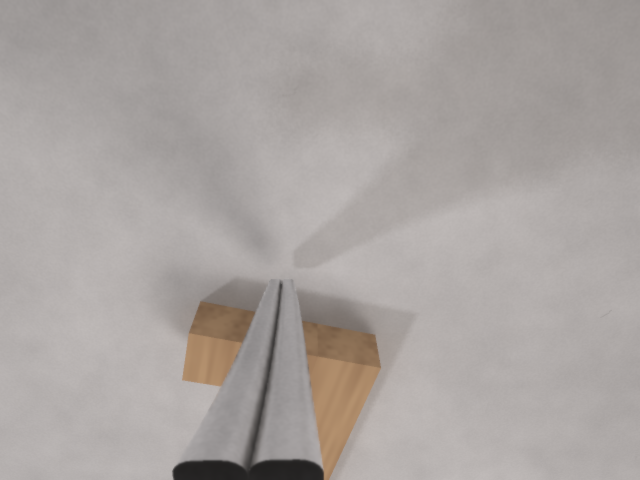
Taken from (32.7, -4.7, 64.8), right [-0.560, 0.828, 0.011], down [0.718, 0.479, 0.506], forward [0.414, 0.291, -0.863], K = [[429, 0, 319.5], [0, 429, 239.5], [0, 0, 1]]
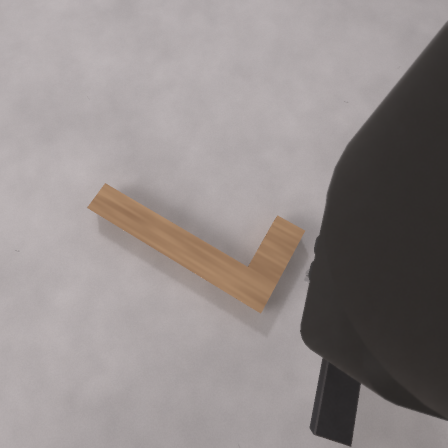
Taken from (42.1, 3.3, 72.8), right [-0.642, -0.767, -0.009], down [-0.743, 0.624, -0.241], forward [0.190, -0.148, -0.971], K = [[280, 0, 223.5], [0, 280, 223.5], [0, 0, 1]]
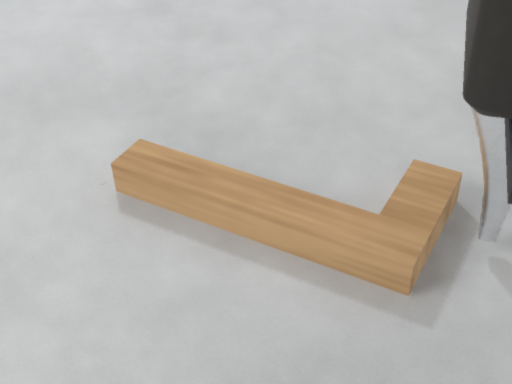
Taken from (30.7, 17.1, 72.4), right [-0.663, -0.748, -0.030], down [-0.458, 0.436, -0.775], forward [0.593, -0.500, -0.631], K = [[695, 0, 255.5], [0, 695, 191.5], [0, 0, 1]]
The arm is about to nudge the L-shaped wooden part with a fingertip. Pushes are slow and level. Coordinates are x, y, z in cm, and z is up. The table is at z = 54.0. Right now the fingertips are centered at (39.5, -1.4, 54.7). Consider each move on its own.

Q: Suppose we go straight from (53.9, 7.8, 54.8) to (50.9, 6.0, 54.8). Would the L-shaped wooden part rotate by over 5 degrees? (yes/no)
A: no

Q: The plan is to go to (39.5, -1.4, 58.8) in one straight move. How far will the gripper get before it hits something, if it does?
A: All the way

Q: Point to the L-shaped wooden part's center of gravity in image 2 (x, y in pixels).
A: (201, 247)
